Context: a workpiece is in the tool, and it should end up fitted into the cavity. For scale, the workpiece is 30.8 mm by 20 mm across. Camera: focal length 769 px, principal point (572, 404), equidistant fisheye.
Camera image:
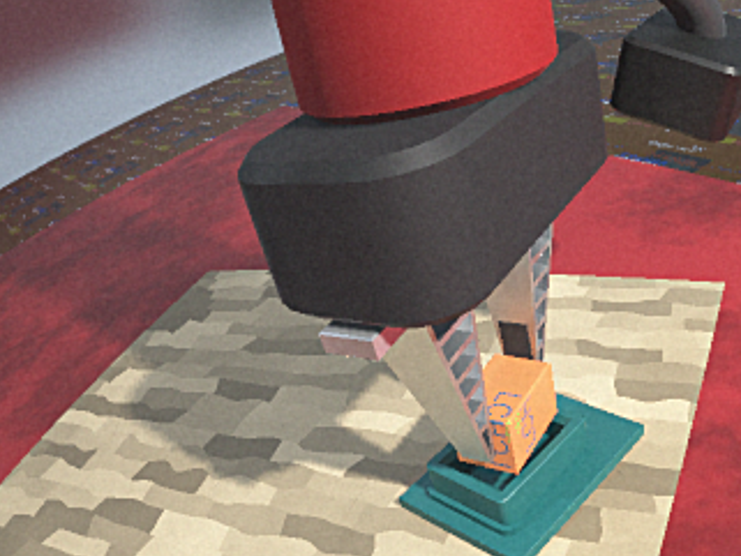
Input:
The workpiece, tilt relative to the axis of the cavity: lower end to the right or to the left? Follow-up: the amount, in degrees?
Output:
3° left
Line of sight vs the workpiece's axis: 50°
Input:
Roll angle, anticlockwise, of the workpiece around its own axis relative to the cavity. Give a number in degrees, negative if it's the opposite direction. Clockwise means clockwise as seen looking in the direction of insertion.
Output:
14
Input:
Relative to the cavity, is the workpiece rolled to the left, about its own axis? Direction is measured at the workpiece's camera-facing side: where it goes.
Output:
No
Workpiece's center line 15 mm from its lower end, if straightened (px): (501, 400)
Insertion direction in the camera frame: [0.12, 0.76, 0.64]
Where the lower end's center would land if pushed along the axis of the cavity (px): (511, 442)
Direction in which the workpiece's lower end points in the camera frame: [0.08, 0.78, 0.63]
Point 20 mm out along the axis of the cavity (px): (494, 392)
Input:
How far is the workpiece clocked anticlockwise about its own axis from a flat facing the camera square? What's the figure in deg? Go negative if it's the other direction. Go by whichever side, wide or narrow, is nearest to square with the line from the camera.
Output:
-32
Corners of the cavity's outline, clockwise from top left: (446, 460), (511, 400), (564, 421), (499, 485)
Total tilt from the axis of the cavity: 3°
